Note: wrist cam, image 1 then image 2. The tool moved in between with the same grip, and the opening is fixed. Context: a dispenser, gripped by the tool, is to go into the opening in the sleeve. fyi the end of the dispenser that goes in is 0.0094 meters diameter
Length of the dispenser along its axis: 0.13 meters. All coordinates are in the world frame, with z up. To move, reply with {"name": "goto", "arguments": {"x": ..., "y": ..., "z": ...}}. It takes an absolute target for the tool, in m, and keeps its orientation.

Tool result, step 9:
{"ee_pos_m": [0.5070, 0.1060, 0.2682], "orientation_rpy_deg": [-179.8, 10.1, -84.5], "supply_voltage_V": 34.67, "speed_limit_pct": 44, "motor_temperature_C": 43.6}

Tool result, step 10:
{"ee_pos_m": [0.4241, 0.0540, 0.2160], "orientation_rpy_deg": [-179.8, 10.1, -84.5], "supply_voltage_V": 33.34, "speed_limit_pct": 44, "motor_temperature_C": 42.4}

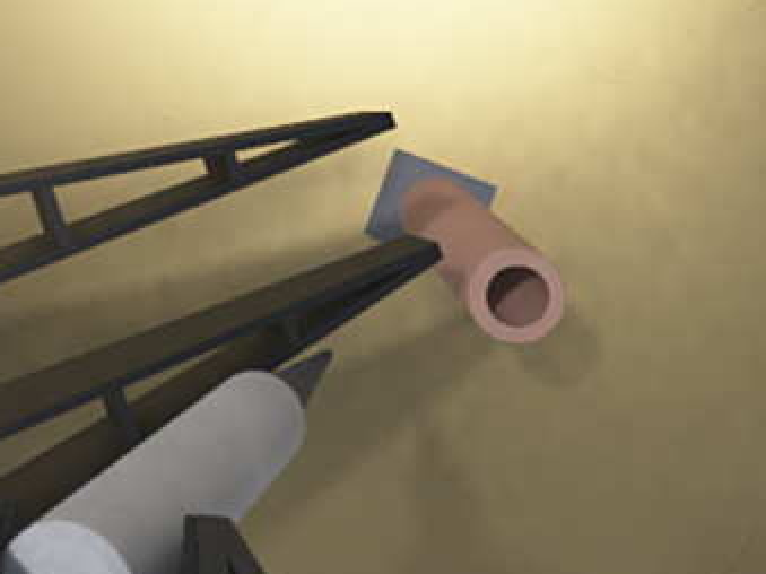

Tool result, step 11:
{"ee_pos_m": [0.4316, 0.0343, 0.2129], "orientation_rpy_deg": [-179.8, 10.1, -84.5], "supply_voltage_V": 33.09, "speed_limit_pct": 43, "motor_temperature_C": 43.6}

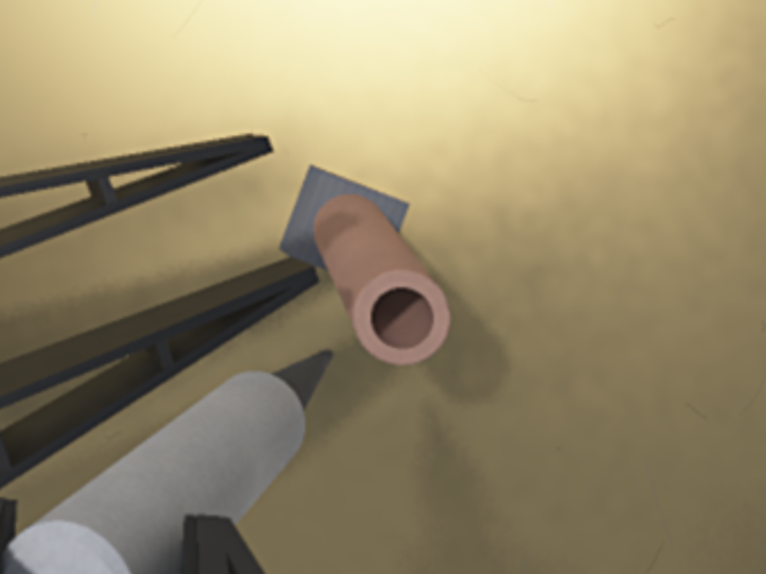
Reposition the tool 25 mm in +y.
{"name": "goto", "arguments": {"x": 0.4316, "y": 0.0593, "z": 0.2129}}
